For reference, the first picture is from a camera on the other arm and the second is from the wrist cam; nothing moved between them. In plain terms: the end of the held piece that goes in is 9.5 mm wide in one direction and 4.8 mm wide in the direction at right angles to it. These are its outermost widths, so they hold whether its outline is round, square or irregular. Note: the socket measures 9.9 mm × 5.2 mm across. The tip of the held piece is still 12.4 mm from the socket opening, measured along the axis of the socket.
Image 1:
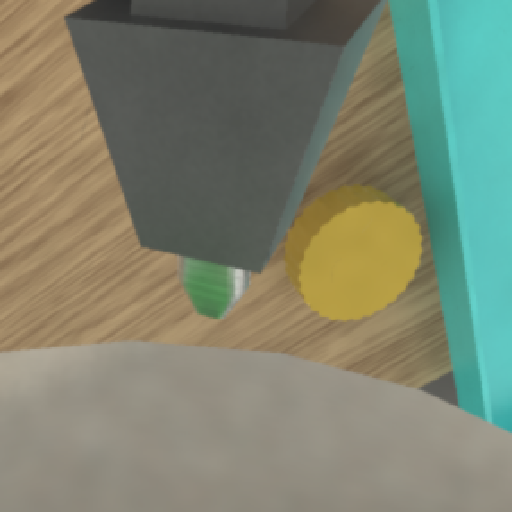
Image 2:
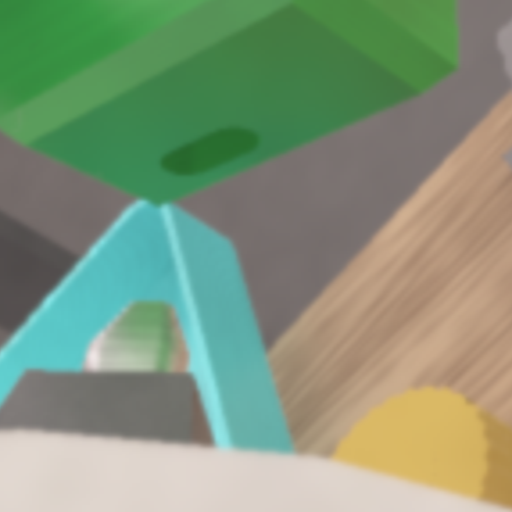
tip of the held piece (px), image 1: [210, 312]
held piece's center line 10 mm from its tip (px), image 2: [126, 399]
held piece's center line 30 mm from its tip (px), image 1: [228, 67]
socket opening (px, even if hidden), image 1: [157, 397]

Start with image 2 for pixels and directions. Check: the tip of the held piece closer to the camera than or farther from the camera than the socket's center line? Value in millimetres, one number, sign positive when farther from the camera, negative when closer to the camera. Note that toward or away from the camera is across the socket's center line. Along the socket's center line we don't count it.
4.5

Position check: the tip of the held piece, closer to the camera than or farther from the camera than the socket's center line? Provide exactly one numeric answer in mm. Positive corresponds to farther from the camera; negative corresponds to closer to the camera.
4.5
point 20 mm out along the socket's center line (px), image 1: [160, 254]

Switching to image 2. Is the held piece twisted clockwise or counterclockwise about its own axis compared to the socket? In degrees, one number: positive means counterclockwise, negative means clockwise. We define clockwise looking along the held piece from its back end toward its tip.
-26

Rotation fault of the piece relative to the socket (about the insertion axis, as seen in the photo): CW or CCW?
CW

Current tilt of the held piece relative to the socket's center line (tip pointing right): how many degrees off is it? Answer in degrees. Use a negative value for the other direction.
12
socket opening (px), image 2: [209, 152]
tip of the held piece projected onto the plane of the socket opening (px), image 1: [206, 397]
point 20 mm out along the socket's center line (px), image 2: [211, 372]
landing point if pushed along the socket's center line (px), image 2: [150, 179]

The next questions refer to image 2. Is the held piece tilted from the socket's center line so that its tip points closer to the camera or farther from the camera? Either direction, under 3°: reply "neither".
farther

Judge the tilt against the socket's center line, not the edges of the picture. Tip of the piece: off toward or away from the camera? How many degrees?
Away, 18°
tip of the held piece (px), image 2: [151, 309]

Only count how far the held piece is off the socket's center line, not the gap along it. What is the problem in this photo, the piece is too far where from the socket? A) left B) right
A

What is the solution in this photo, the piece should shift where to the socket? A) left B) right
B
